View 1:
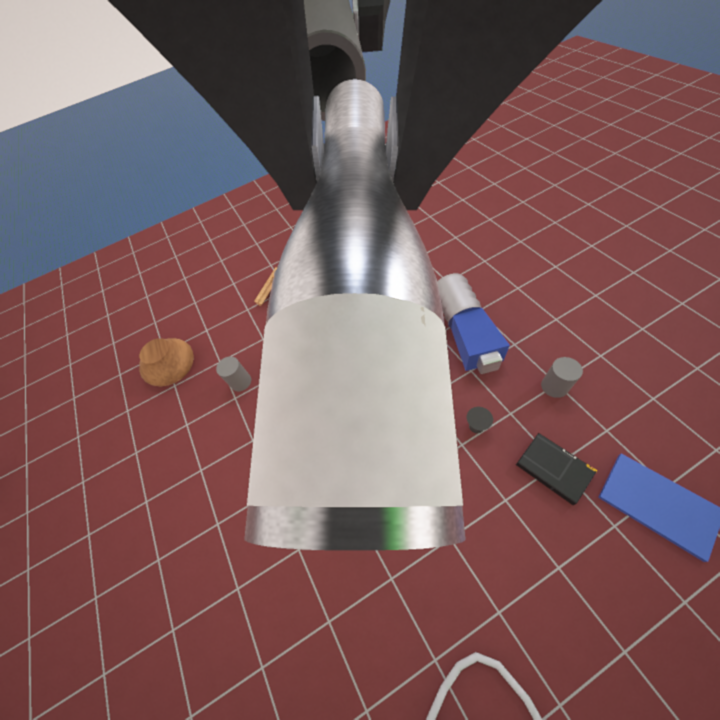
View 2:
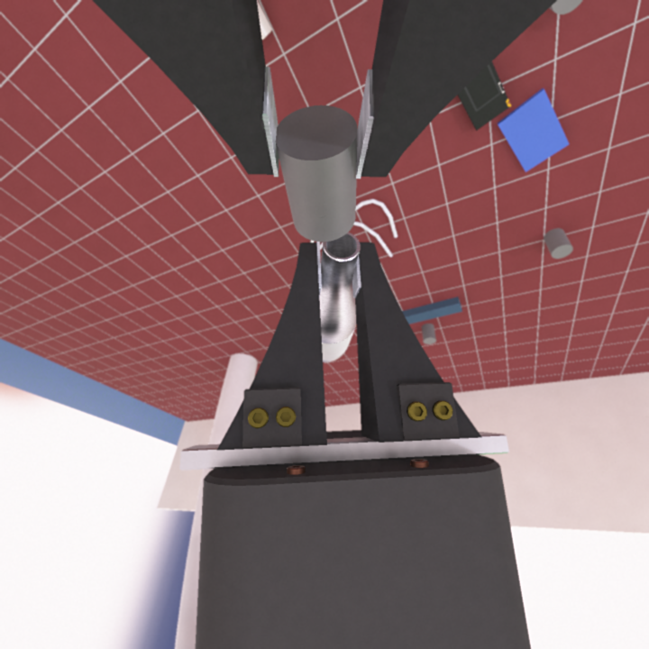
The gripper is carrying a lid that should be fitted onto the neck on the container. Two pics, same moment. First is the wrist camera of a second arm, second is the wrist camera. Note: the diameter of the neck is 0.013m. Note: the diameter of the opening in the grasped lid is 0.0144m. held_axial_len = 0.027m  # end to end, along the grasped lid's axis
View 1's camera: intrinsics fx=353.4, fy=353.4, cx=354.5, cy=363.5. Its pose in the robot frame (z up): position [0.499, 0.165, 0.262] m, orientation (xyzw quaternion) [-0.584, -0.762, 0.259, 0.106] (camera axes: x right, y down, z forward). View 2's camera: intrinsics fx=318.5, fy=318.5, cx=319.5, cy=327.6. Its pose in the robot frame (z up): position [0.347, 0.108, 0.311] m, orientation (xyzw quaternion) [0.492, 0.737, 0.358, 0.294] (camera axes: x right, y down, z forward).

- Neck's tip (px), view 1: (354, 111)
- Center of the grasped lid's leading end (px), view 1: (326, 80)
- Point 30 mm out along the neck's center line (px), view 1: (354, 30)
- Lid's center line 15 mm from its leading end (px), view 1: (319, 43)
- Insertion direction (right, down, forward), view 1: [0.00, 0.93, -0.36]
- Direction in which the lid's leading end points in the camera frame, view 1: [0.14, 0.92, -0.36]
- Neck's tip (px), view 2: (341, 245)
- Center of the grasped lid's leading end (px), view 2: (324, 217)
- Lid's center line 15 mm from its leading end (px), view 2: (320, 176)
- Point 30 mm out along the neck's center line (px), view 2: (355, 170)
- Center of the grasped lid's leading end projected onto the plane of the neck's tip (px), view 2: (321, 242)
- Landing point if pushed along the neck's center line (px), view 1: (324, 115)
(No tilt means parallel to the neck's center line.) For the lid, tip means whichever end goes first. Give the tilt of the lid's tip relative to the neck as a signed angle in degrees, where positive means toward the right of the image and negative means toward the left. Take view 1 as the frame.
+8°
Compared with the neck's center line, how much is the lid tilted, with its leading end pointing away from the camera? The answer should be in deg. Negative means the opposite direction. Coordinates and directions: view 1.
-1
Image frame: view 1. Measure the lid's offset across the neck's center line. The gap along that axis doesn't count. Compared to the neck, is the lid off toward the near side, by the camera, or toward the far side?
Toward the far side, 1.4 mm.
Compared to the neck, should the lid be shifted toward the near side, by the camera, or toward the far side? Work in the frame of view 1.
Toward the near side, 1.4 mm.
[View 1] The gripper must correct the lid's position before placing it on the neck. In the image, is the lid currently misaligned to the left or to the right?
To the left
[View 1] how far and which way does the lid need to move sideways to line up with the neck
6.7 mm right
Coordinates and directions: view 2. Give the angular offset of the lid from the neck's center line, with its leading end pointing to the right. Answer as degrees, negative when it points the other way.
+8
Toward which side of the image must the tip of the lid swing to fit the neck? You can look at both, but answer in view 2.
Left
